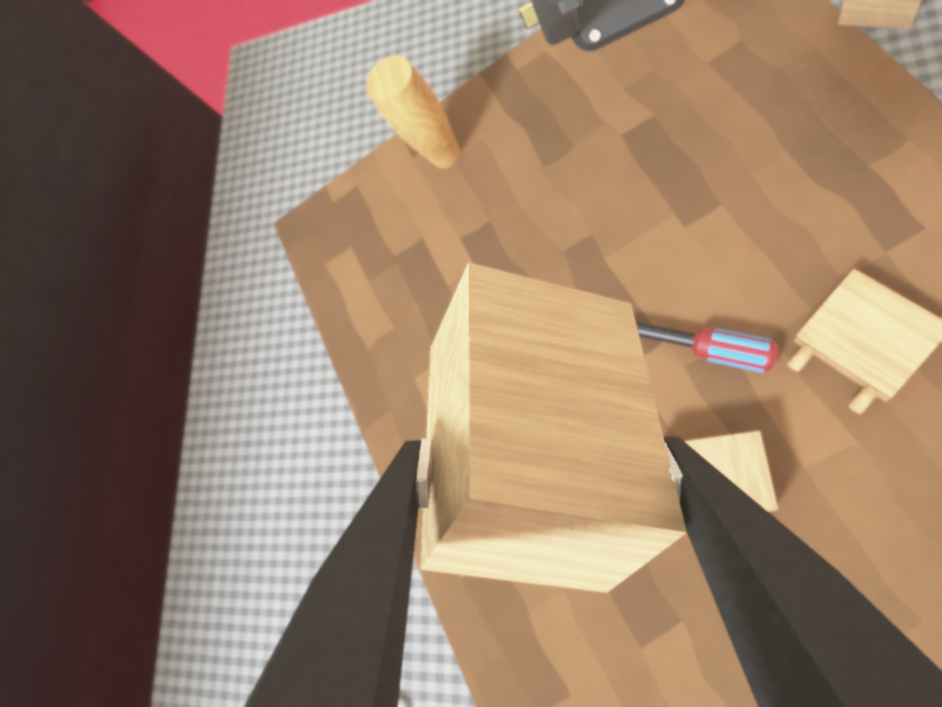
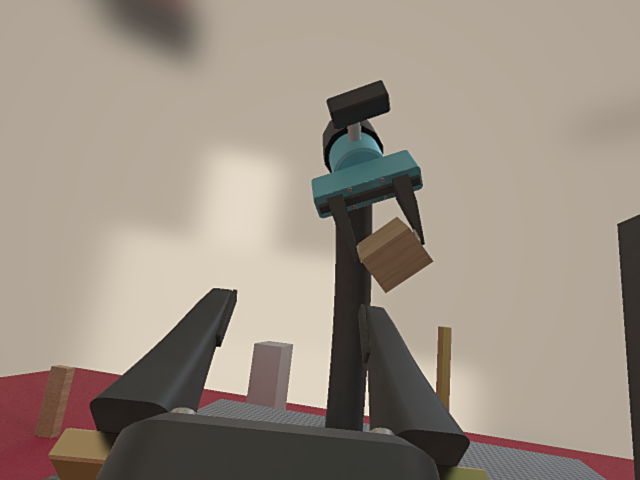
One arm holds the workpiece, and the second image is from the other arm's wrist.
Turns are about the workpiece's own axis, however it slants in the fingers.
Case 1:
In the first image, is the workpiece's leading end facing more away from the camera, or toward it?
away

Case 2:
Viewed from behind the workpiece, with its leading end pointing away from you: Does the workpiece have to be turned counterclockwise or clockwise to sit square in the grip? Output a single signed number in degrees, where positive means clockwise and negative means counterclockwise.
-20

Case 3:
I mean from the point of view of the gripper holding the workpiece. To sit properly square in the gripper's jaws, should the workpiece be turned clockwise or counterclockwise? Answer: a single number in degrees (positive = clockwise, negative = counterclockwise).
-20

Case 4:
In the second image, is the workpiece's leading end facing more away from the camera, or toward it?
toward
